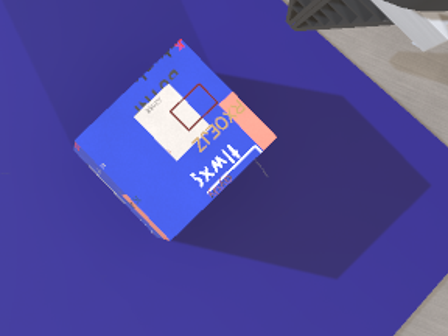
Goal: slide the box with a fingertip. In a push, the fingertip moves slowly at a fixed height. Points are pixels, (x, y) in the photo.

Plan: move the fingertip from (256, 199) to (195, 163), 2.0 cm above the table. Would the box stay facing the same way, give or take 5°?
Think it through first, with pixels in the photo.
In the photo, it goes mostly left.
The center of mass is at (168, 144).
The push's line passes through the center of mass.
Pushing left, through the center of mass, slides it with almost no turn.
Answer: Yes
